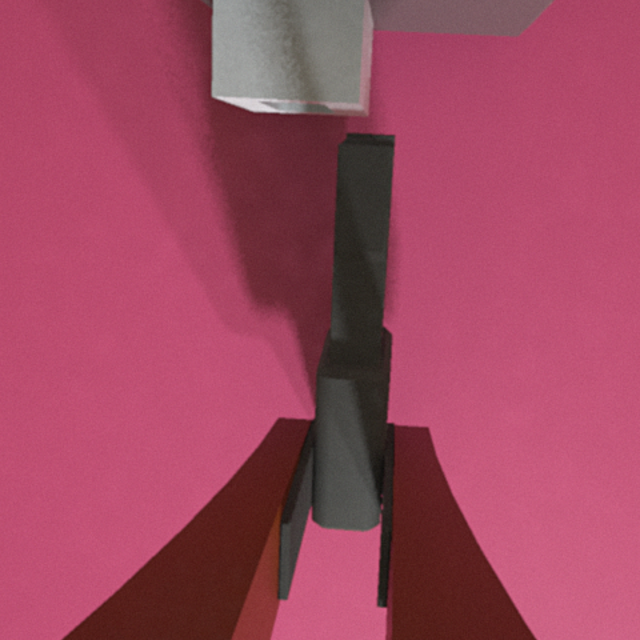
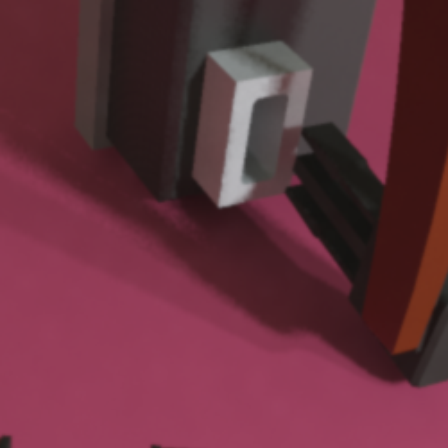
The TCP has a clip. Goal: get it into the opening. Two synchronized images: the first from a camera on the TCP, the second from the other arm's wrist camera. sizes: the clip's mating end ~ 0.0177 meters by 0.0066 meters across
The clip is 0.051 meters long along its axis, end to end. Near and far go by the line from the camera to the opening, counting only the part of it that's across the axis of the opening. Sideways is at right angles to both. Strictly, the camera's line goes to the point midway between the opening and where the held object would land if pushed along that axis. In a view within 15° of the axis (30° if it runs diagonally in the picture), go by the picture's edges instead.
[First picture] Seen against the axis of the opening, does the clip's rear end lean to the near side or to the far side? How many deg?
7 degrees to the far side

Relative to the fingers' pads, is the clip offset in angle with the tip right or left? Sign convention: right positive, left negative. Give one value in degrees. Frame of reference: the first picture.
0

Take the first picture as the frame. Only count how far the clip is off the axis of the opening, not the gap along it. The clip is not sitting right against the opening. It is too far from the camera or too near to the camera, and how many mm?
Too far from the camera, by 3.1 mm.

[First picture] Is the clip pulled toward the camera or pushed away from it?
pushed
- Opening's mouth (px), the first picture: (299, 107)
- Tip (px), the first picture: (368, 139)
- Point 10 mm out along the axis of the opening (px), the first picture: (296, 192)
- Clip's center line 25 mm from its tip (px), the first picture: (358, 329)
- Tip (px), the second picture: (308, 158)
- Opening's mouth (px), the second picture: (264, 140)
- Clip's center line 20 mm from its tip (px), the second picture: (360, 226)
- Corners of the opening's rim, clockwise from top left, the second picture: (253, 98), (289, 92), (274, 178), (239, 185)
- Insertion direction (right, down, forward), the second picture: [-0.37, -0.65, 0.67]
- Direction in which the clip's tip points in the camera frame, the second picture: [-0.36, -0.73, 0.58]
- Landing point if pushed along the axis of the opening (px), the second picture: (299, 150)
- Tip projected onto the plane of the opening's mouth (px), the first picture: (370, 112)
